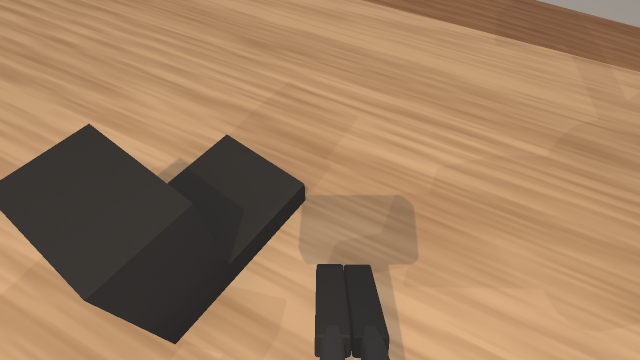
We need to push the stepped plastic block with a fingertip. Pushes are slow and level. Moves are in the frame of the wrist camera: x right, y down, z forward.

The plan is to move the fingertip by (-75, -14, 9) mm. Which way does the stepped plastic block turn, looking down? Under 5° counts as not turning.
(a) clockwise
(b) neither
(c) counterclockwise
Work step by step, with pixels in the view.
The push goes from (343, 272) to (164, 232).
In the view, it goes mostly left.
The center of mass is at (165, 229). Projected to the push's height, it's at (181, 248).
The push's line passes above the center of mass.
Pushing left, above the center of mass, turns it counterclockwise.
Answer: c
